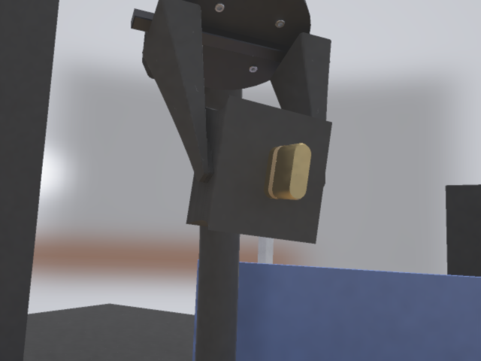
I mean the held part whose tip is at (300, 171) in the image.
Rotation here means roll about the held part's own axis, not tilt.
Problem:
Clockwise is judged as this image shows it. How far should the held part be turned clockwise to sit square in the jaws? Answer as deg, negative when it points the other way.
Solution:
-4
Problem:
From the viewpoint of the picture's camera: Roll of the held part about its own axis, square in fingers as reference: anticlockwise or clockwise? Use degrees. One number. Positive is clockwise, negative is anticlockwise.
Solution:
4
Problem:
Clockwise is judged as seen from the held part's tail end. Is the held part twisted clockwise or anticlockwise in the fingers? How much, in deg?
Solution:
4° anticlockwise
